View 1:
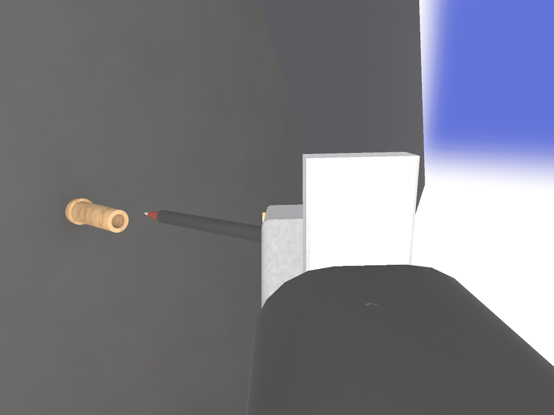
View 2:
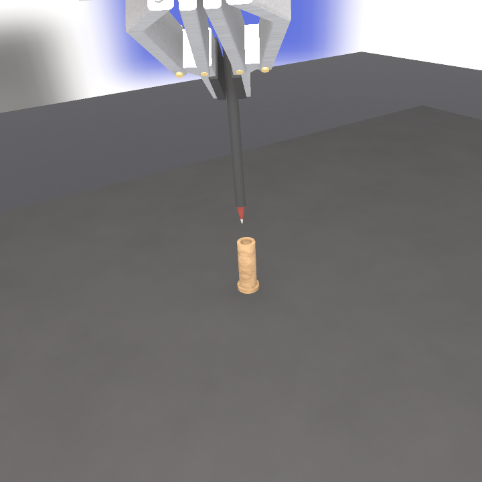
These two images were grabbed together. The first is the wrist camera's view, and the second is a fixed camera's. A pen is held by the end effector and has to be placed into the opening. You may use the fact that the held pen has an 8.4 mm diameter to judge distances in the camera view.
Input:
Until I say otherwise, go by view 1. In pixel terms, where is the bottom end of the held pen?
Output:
(144, 213)
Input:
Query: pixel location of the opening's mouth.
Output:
(118, 221)
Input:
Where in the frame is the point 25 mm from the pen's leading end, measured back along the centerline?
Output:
(171, 218)
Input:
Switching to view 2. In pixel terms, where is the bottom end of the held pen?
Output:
(242, 223)
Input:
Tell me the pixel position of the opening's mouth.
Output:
(246, 241)
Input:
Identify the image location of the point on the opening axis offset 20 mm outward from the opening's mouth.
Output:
(245, 220)
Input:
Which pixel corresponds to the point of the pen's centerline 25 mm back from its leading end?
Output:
(239, 195)
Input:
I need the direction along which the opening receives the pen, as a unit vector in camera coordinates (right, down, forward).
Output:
[0.05, 0.85, 0.52]
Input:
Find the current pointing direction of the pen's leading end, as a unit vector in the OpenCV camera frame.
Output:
[0.07, 0.87, 0.50]
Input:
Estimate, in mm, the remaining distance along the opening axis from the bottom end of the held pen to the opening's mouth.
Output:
10 mm
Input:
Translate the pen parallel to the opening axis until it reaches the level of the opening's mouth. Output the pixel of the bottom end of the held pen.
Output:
(242, 233)
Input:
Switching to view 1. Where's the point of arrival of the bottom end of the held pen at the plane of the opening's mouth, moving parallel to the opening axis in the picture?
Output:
(135, 211)
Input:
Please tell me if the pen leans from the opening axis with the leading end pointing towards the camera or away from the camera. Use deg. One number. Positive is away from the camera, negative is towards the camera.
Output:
-1
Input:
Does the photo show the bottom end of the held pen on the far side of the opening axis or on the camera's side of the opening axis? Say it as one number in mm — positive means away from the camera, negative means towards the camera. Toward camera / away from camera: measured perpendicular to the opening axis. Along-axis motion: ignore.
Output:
10
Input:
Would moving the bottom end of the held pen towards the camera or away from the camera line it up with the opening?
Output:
Towards
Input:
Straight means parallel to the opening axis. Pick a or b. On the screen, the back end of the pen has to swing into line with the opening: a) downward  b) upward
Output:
a
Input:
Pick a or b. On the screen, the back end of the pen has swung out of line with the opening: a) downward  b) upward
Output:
b
